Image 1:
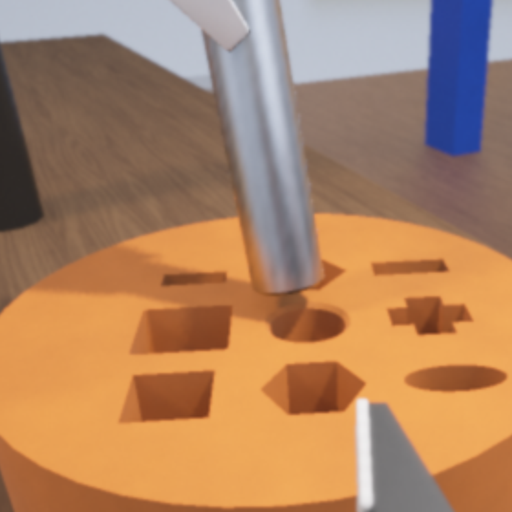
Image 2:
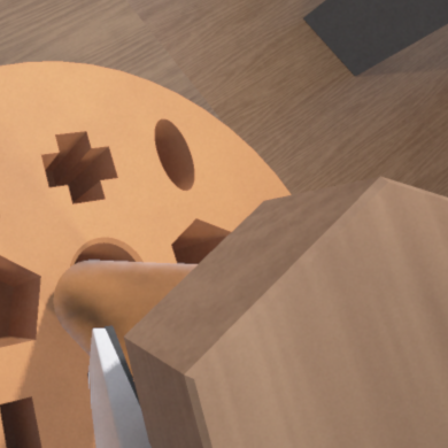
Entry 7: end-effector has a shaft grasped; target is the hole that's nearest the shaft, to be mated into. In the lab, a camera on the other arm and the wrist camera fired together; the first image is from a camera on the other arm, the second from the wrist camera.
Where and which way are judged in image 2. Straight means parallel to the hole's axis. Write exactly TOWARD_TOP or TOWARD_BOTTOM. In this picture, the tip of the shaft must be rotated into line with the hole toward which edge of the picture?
TOWARD_BOTTOM

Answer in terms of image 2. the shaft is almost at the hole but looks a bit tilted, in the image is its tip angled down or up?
its tip is angled up.

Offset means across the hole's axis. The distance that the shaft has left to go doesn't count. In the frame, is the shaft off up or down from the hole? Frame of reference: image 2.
down

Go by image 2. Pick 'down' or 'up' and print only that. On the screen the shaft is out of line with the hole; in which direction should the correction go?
up
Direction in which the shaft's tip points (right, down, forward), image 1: [0.15, 0.93, 0.34]

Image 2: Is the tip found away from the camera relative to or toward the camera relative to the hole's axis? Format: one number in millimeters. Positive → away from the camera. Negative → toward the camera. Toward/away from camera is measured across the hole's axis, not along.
-13.4
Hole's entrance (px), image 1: (307, 321)

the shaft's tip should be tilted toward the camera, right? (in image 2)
yes
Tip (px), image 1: (289, 286)
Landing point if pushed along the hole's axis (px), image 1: (290, 307)
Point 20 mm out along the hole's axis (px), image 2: (131, 273)
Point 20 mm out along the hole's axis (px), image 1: (305, 276)
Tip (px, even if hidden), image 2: (92, 300)
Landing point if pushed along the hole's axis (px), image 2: (83, 302)
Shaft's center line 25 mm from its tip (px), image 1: (278, 226)
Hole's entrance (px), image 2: (109, 279)

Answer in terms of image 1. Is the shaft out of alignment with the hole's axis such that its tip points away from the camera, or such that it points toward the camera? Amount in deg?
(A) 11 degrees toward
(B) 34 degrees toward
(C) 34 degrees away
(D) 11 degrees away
A

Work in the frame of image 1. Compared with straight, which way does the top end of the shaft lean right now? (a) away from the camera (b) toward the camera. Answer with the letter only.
a

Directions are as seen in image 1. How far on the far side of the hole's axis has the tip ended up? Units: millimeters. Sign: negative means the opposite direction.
+13.4

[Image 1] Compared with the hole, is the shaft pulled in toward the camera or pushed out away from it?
Pushed out
